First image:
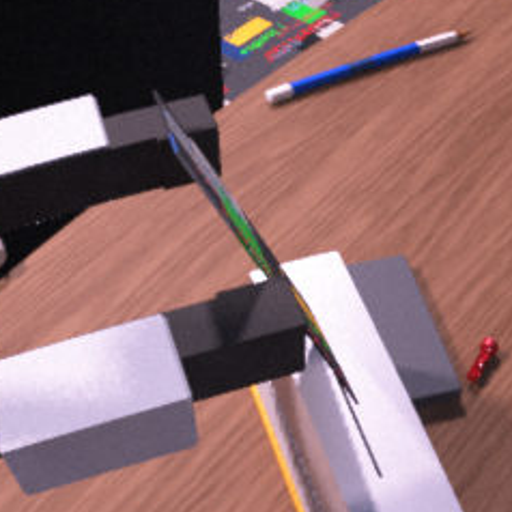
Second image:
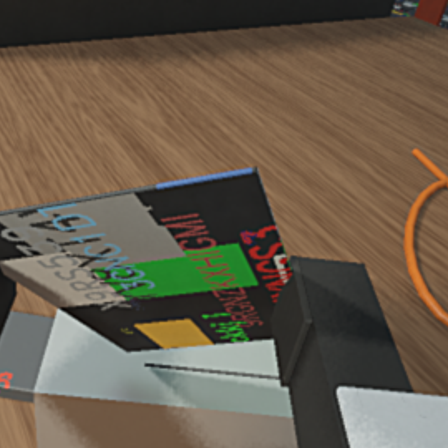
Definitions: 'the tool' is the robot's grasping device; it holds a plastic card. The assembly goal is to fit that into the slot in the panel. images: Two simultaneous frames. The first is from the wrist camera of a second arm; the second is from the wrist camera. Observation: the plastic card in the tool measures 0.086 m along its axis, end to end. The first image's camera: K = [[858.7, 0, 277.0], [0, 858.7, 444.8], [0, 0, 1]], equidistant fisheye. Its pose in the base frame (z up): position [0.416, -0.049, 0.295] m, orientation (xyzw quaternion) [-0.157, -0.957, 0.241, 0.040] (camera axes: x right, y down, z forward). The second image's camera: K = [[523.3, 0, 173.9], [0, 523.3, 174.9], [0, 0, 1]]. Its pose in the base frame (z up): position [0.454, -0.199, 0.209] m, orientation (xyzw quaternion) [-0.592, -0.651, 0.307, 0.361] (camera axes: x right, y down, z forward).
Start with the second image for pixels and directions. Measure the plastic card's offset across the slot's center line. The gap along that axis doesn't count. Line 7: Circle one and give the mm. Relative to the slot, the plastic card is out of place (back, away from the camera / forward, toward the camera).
Forward, toward the camera, 5.2 mm
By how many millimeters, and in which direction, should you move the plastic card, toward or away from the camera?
5.2 mm away from the camera
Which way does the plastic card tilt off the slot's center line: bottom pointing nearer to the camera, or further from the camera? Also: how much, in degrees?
further, 30 degrees
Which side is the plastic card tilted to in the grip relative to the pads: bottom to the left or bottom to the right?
right
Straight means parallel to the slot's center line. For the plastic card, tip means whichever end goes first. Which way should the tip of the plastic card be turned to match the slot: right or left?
Left
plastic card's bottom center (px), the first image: (331, 352)
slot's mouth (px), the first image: (347, 401)
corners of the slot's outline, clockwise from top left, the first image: (316, 335), (320, 334), (381, 473), (377, 475)
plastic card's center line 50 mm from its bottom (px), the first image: (241, 224)
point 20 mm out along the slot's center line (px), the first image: (352, 365)
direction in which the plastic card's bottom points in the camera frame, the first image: [0.50, 0.60, 0.63]
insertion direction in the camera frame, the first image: [0.00, 0.47, 0.88]
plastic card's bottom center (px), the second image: (215, 343)
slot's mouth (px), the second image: (232, 373)
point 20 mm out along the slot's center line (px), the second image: (244, 330)
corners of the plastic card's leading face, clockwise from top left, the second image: (131, 349), (307, 333), (307, 336), (131, 352)
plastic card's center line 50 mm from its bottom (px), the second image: (158, 281)
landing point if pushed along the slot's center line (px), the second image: (207, 380)
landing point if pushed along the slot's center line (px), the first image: (328, 383)
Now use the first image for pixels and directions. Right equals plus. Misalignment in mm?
-6.5 mm
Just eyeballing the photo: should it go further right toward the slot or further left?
It should go further right.
